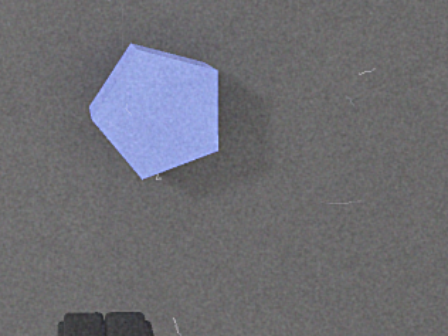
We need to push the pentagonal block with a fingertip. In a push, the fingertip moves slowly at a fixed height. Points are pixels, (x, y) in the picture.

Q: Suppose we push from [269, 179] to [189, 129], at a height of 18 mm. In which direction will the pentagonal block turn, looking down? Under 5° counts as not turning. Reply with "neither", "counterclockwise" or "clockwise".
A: neither
